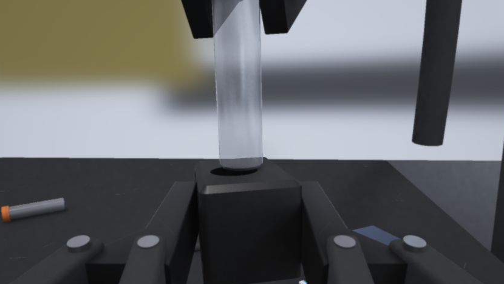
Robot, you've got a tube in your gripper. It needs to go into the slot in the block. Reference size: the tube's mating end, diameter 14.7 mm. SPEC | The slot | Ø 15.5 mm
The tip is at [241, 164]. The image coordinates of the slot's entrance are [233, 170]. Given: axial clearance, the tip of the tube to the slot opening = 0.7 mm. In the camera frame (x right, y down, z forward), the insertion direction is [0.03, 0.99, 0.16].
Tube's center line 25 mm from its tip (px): [238, 90]
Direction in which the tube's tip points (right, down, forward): [0.03, 0.97, 0.25]
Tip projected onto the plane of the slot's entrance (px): [241, 167]
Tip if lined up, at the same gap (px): [233, 168]
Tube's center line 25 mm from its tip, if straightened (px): [238, 90]
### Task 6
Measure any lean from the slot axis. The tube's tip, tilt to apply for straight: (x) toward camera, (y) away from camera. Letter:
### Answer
x
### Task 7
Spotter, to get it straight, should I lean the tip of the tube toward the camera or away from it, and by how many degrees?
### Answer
Toward the camera, 5°
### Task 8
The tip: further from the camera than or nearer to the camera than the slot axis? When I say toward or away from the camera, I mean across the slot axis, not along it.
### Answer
Further
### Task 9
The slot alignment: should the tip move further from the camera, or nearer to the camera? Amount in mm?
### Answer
5.5 mm nearer
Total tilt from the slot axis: 5 deg
